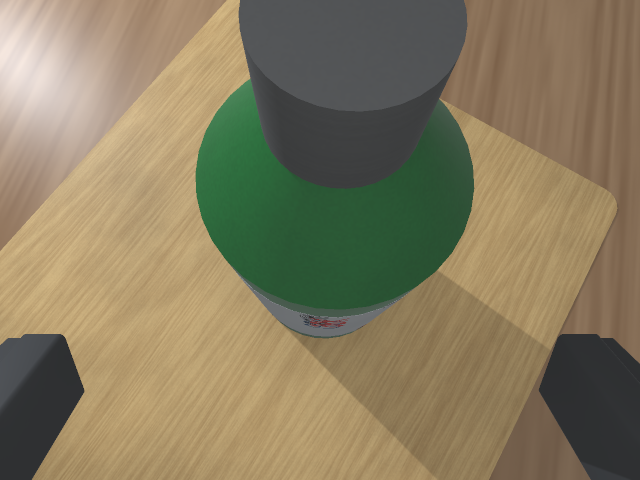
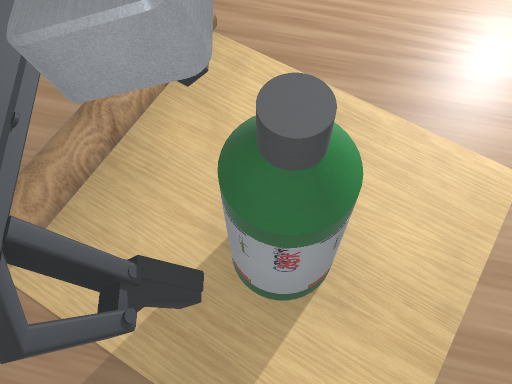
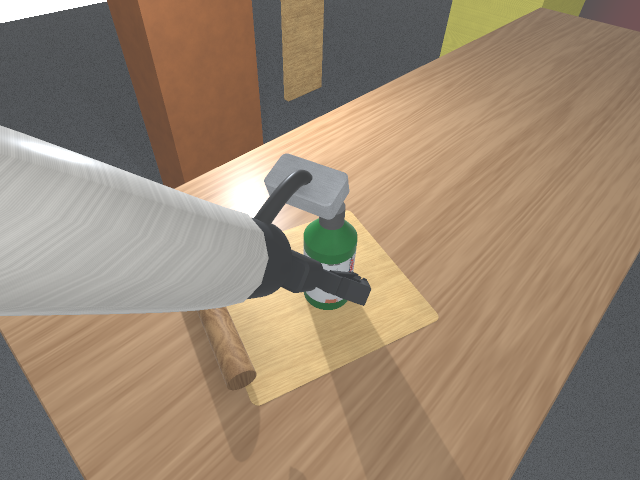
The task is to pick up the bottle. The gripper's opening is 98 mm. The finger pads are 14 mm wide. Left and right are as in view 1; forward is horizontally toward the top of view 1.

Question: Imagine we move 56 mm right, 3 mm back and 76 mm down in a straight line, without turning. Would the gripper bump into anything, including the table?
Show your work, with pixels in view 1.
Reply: Path of the gripper's tip: (313, 363) to (459, 371)
Height above the table: 97 mm to 21 mm
Nothing is in the way.
Answer: No.
